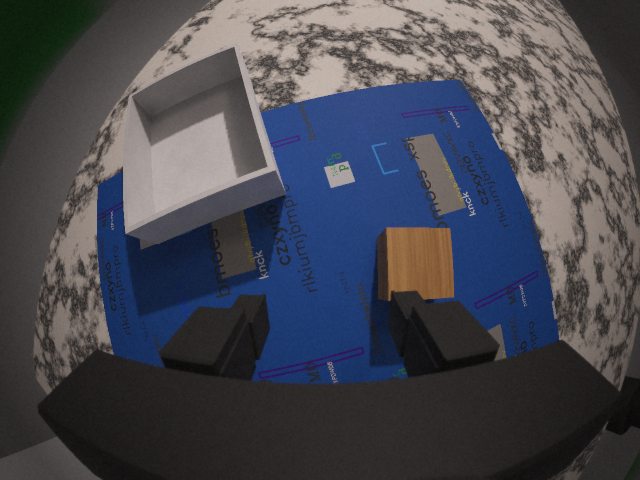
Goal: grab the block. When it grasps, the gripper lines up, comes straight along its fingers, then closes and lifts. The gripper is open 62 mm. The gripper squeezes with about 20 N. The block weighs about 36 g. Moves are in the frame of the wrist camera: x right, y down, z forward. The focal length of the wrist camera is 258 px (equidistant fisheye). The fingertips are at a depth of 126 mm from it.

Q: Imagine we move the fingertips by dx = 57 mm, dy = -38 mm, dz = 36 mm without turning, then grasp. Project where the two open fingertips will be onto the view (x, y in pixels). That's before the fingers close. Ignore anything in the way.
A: [367, 237] and [454, 235]

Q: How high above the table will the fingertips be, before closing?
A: 20 mm

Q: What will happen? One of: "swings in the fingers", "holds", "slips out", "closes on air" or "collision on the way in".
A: holds

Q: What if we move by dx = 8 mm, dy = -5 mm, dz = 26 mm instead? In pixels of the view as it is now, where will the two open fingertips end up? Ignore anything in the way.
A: [289, 292] and [391, 289]

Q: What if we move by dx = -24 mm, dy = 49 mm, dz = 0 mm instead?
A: [231, 387] and [339, 391]
